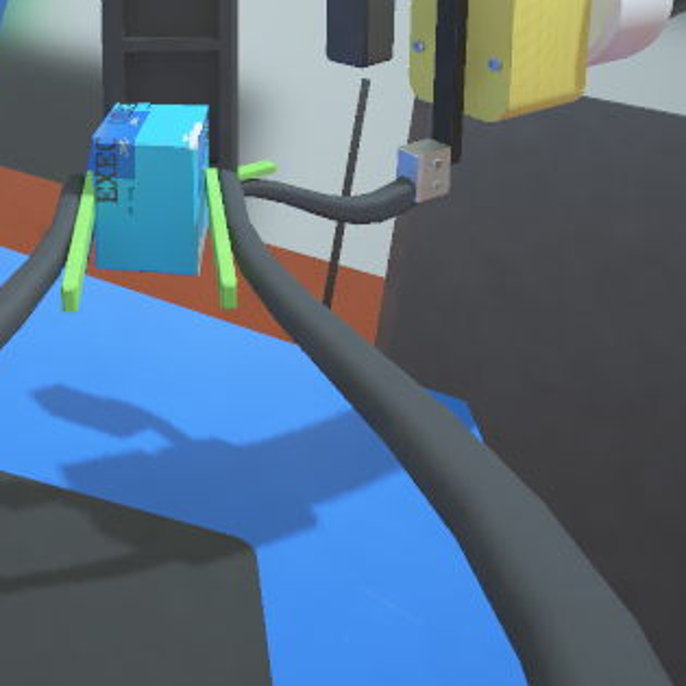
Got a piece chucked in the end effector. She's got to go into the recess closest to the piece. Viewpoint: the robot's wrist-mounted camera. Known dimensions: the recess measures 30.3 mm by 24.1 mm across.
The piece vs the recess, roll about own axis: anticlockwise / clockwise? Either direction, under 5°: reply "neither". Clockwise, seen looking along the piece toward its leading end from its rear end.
neither
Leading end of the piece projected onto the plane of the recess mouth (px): (162, 119)

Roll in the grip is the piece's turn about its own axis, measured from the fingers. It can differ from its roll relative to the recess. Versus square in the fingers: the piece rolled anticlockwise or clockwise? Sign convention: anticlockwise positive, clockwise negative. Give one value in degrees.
0
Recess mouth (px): (171, 108)
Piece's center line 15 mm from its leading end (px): (151, 191)
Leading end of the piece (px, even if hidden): (163, 160)

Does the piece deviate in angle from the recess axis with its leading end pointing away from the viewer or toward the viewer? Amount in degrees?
0°
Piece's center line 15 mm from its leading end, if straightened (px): (163, 191)

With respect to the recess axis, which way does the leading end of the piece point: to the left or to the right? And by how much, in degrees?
Right, 9°

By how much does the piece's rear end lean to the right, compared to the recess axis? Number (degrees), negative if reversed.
-9

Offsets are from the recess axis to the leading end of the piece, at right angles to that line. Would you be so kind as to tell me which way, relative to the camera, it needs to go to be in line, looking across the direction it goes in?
Toward the camera
